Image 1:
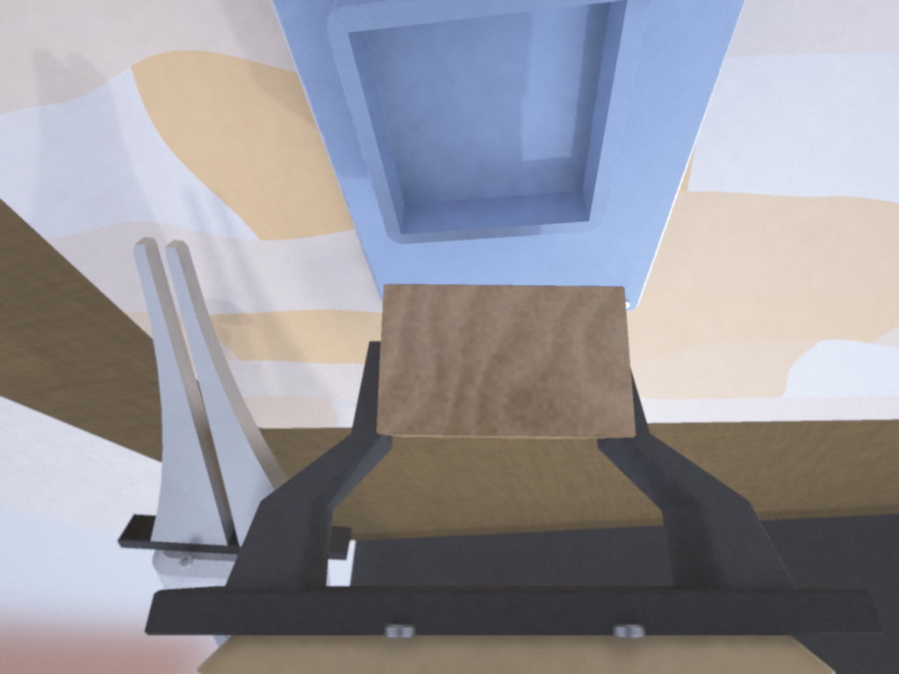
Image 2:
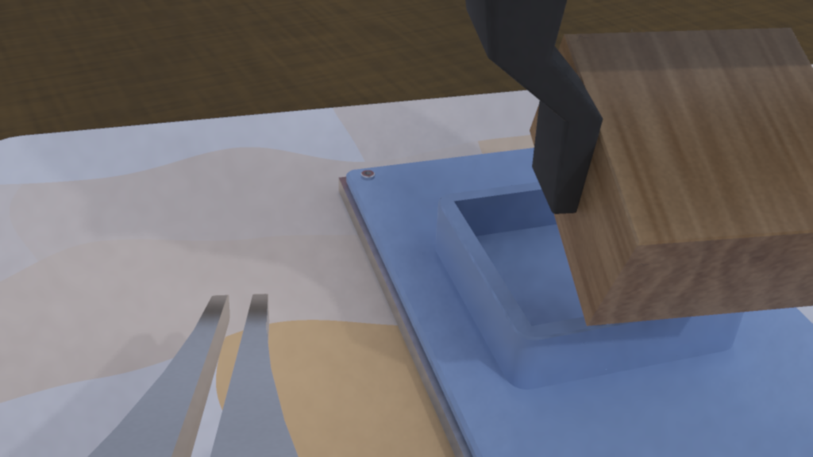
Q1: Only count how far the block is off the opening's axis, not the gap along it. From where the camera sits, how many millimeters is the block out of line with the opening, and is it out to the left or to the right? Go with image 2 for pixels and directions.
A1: 14.5 mm, to the right

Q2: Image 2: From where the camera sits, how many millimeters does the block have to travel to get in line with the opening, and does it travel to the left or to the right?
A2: 14.5 mm, to the left

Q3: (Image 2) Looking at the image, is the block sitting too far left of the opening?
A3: No

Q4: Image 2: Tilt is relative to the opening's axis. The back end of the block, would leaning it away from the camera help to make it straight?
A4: Yes

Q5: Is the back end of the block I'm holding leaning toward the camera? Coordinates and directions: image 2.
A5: Yes.

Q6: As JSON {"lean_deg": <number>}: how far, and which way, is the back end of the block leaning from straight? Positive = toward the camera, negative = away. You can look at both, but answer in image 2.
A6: {"lean_deg": 19}

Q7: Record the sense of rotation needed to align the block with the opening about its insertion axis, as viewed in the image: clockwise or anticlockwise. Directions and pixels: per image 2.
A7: anticlockwise

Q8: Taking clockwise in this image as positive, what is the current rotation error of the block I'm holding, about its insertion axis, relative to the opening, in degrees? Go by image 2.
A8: +7°

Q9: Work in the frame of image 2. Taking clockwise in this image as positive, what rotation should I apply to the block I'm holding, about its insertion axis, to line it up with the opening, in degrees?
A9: -7°

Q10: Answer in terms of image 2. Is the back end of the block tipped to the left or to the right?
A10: right

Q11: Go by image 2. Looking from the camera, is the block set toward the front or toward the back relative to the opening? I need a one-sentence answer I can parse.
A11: It is set toward the front.

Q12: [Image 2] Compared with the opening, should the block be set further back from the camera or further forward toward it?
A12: Further back

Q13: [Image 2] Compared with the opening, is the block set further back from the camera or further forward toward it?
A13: Further forward
